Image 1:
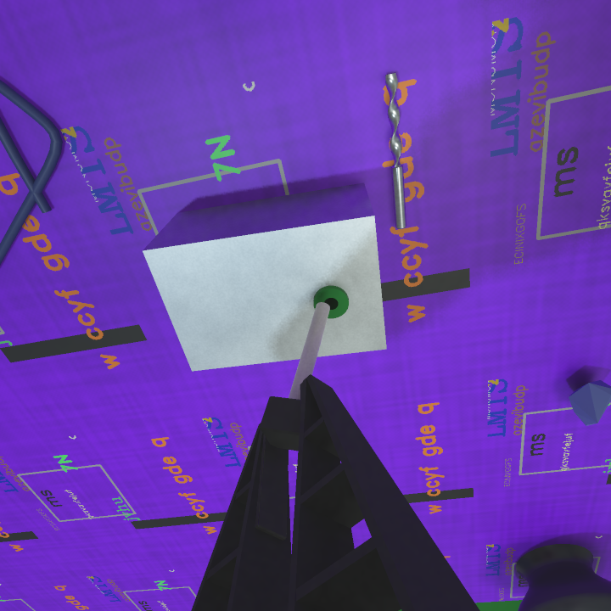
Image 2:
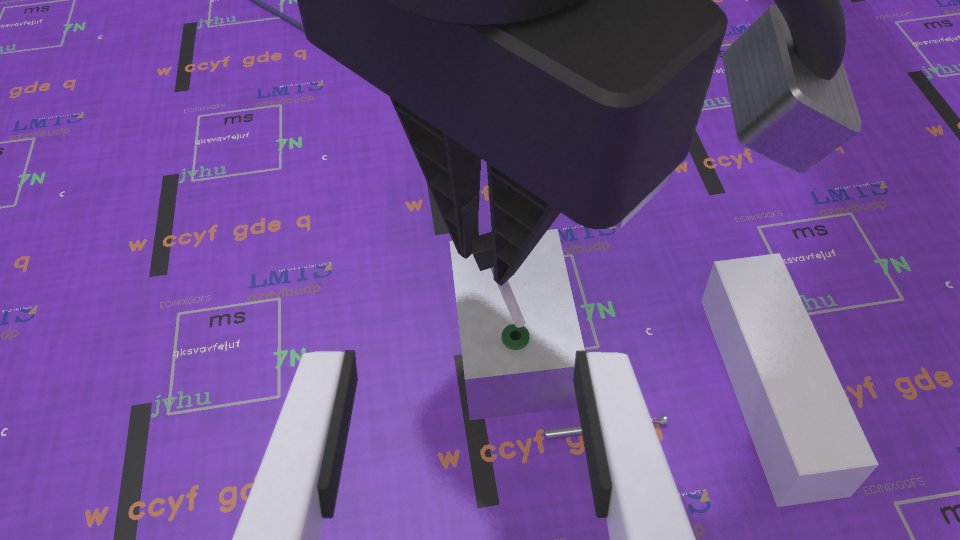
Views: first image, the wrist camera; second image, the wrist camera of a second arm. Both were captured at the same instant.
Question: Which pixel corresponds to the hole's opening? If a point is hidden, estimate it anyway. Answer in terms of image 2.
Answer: (515, 335)
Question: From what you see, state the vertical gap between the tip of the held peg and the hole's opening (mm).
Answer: 5
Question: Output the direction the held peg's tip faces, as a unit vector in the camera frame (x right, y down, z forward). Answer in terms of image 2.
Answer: [0.33, 0.74, 0.59]
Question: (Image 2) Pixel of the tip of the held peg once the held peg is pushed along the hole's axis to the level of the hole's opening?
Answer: (520, 330)
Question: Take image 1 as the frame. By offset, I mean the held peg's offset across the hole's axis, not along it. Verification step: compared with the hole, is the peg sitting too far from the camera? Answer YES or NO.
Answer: NO
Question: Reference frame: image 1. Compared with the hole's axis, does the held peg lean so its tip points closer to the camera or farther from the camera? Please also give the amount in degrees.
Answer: 17° closer
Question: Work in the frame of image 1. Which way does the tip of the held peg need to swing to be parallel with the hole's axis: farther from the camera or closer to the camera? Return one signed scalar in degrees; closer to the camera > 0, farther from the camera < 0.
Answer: -17
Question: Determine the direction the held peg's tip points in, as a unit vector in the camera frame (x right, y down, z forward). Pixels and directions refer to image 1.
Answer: [0.24, -0.73, 0.64]
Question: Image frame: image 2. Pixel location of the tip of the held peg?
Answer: (520, 323)
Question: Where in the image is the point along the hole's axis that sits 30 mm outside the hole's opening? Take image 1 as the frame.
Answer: (332, 357)
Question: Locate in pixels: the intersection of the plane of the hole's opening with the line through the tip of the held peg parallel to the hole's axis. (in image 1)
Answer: (323, 298)
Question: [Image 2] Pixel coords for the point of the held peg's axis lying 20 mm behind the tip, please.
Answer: (506, 290)
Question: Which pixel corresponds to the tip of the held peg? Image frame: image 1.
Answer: (323, 307)
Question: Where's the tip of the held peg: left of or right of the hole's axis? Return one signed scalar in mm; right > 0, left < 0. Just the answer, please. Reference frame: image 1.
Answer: -3
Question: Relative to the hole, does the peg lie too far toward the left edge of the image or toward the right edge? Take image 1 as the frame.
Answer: It lies too far toward the left edge.
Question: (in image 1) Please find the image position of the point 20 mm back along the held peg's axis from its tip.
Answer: (309, 355)
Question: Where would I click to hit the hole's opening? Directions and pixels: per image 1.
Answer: (331, 303)
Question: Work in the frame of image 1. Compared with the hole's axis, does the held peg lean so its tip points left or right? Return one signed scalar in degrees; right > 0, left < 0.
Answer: 13
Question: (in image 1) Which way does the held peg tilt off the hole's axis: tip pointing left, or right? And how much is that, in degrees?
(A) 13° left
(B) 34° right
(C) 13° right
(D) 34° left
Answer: C
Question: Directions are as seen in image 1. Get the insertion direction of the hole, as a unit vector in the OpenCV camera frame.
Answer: [0.03, -0.52, 0.86]
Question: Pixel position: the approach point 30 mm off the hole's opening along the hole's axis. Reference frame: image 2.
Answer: (514, 296)
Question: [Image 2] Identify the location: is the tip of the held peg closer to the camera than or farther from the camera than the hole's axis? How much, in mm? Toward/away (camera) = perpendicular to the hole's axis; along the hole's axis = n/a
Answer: 3 mm farther
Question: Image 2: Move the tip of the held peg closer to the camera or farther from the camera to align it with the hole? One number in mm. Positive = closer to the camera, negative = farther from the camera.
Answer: 3
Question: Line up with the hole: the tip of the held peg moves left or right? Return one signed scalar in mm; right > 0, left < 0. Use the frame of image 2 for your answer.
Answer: -2
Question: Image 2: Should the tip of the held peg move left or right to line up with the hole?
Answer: left
